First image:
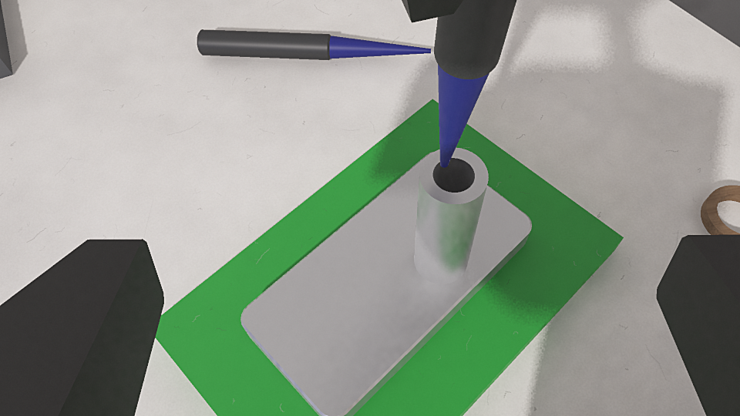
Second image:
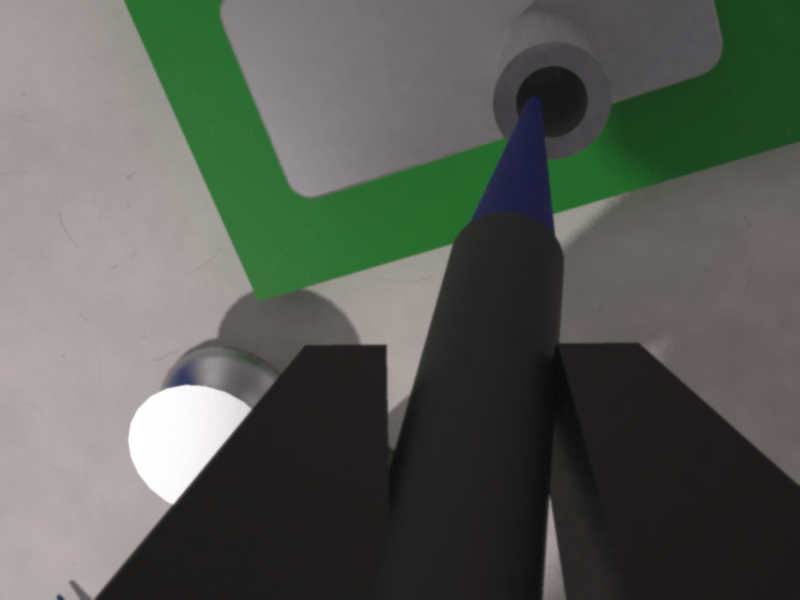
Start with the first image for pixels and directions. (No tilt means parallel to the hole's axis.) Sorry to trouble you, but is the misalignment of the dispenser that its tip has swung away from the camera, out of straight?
Yes
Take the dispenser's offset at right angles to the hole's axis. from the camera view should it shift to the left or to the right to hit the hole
to the right
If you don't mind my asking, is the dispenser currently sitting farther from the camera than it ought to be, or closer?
closer
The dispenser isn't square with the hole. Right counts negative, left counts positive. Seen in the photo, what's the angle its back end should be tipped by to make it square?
2°
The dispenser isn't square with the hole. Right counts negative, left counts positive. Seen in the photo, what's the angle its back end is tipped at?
-2°
